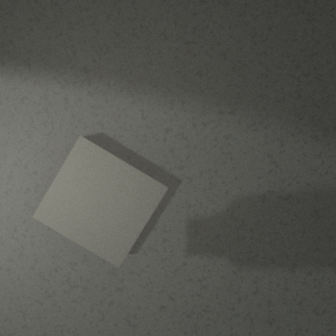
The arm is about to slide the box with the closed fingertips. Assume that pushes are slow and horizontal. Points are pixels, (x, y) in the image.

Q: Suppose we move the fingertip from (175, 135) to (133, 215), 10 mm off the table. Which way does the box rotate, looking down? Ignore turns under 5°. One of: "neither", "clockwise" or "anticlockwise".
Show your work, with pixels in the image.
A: In the image, it goes mostly down.
The center of mass is at (98, 199).
The push's line passes right of the center of mass.
Pushing down, right of the center of mass, turns it clockwise.
Answer: clockwise
